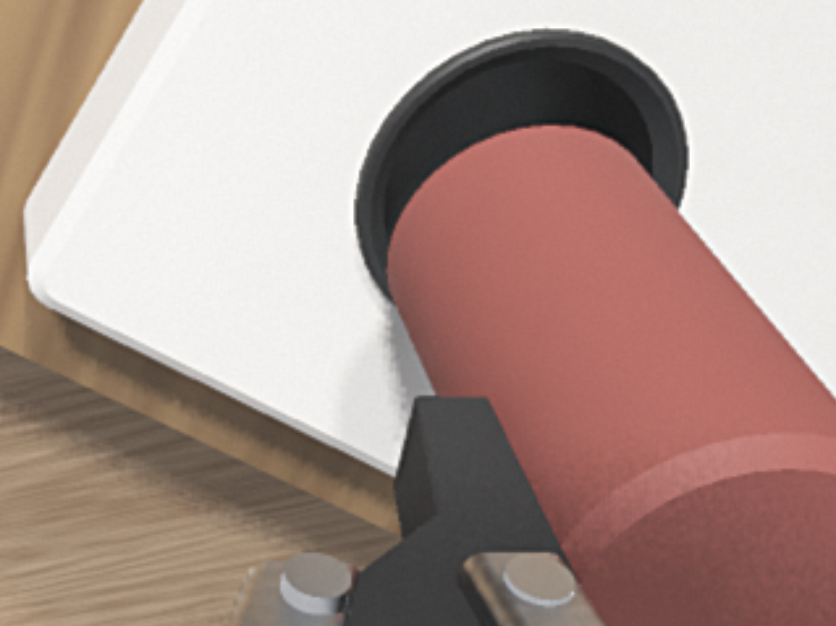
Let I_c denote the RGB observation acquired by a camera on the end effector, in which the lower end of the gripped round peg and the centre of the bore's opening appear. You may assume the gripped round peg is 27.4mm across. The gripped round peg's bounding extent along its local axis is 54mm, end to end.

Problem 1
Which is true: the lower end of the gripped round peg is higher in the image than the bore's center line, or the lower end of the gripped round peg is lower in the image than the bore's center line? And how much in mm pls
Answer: higher, 0.3 mm

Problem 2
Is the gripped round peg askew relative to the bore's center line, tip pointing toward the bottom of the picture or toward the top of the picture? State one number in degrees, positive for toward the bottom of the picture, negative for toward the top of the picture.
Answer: -6

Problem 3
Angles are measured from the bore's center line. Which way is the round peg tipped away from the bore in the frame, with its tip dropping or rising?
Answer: rising
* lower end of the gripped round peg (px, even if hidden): (515,240)
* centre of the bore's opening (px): (523,198)
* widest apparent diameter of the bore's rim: 289 px
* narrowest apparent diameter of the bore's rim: 234 px
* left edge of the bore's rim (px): (389,199)
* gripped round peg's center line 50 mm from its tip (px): (714,561)
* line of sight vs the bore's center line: 30°
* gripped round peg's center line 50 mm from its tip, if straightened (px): (736,505)
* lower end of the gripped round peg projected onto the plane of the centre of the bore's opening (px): (478,196)
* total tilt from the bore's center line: 6°
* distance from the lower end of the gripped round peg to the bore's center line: 5.1 mm
